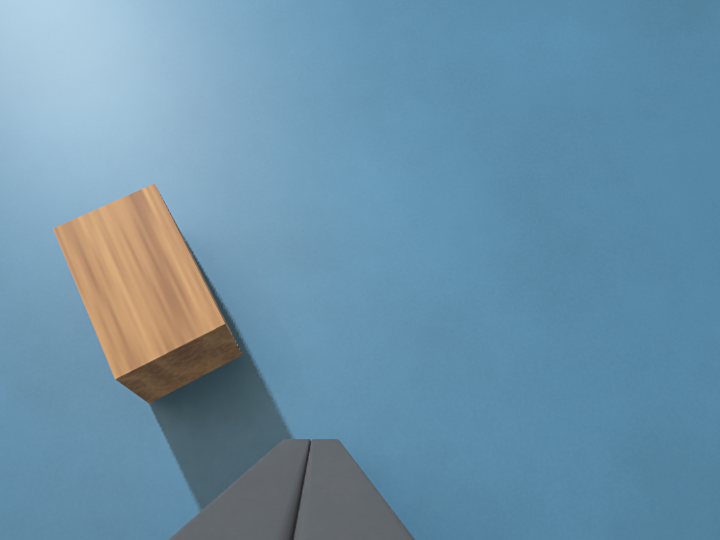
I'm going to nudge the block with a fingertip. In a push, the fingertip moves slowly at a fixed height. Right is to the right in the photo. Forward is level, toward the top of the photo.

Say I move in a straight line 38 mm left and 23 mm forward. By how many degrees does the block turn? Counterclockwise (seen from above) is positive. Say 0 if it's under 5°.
-16

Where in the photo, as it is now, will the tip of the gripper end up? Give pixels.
(163, 351)

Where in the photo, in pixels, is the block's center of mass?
(151, 294)

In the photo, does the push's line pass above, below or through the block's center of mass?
Below it
